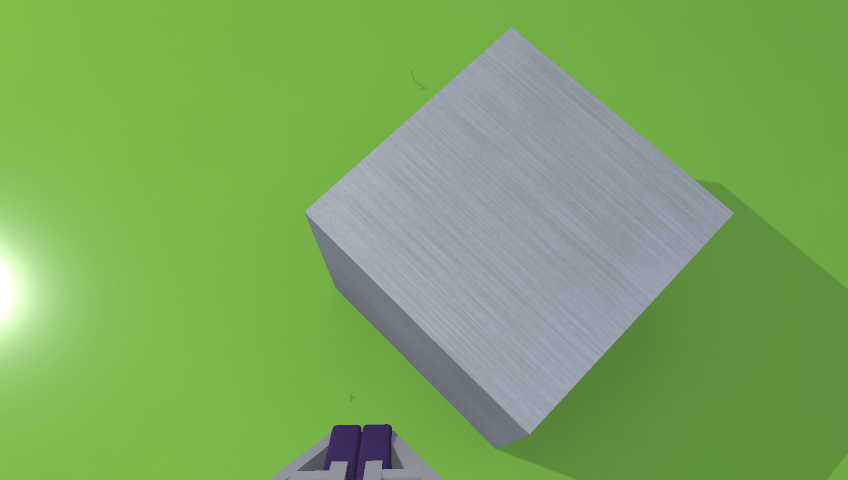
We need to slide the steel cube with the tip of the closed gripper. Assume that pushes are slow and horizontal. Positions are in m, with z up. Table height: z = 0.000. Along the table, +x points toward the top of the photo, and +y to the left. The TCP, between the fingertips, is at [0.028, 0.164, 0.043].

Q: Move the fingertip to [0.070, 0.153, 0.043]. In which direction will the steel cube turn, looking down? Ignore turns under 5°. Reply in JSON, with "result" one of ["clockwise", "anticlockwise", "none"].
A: {"result": "clockwise"}
